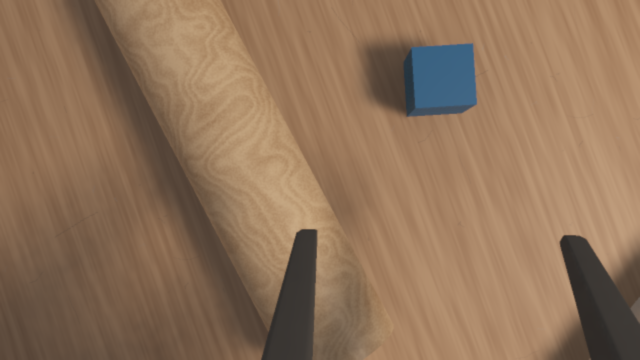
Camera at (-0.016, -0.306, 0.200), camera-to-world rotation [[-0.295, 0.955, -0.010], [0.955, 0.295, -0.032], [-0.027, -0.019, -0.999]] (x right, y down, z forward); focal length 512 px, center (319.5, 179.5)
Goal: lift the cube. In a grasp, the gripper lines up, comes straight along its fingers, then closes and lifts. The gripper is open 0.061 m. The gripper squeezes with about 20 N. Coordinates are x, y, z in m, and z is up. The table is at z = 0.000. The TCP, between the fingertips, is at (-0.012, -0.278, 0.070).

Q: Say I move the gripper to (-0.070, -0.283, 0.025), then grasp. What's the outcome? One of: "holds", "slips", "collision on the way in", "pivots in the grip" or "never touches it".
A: never touches it
